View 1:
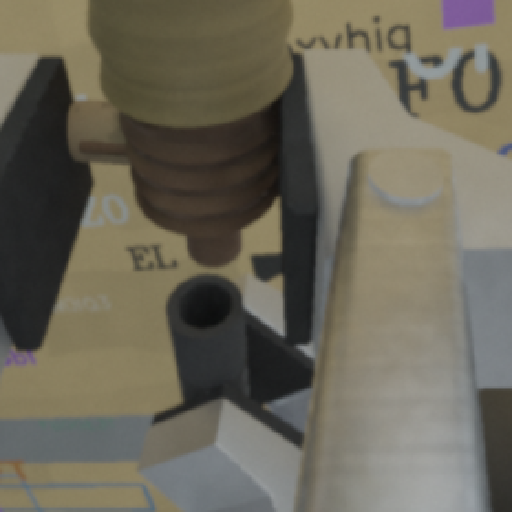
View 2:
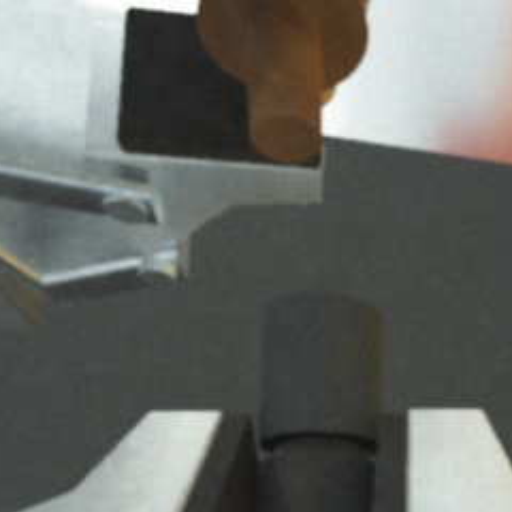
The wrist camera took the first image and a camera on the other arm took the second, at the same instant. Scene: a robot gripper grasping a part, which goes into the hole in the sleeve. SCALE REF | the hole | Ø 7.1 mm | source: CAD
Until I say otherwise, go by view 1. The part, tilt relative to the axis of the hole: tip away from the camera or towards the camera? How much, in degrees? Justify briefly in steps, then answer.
If it were straight, the part would be seen about 42° from end-on
It's seen about 40° from end-on
Its back end leans 42 - 40 = 2° towards the camera, so its tip points away from the camera
So: Away, 2 degrees
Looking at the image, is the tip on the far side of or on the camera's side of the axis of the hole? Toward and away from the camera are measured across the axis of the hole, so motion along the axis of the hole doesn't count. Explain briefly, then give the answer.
View 1: tip at [215, 246], hole at [204, 304]
View 2: tip at [287, 140], hole at [323, 319]
Let g be the gap along the axis, d the offset away from view 1's camera, and s the offset to the right in view 1
s ≈ 2.0 mm
In view 1 it looks 6.0 mm out along the axis: 0.6 g + 0.8 d - 0.02 s = 6.0
In view 2 it looks 14.6 mm out along the axis: 0.91 g - 0.06 d + 0.41 s = 14.6
Solving: g = 14.9 mm, d = -3.6 mm
So: Camera's side
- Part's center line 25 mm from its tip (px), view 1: [196, 59]
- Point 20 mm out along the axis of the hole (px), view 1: [191, 193]
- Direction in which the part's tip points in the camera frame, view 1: [0.00, 0.77, 0.64]
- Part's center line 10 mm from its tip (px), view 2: [284, 37]
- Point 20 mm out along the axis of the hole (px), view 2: [326, 111]
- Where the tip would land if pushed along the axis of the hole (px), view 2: [282, 304]
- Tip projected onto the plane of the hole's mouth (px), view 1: [222, 325]
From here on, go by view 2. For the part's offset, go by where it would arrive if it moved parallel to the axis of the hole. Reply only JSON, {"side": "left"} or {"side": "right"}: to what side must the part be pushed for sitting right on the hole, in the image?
{"side": "right"}
